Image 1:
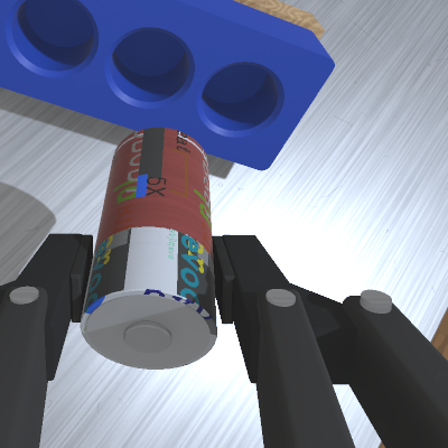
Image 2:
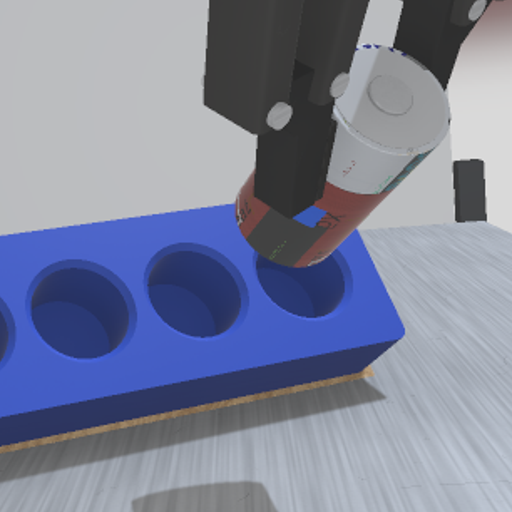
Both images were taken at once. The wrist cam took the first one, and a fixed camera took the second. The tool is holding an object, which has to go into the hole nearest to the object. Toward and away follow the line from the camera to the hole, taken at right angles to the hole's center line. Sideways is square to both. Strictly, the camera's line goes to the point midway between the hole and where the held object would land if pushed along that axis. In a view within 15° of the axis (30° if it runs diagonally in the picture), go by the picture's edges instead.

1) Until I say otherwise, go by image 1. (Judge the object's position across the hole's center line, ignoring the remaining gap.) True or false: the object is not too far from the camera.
False
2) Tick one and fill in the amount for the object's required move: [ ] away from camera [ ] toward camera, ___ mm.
Toward camera, 6.6 mm
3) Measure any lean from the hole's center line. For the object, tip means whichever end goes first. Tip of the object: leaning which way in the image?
Right
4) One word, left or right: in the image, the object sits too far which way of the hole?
right
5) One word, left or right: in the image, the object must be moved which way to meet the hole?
left
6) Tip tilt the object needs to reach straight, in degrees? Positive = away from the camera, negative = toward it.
+2°
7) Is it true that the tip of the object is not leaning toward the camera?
No
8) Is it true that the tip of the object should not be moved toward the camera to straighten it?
Yes
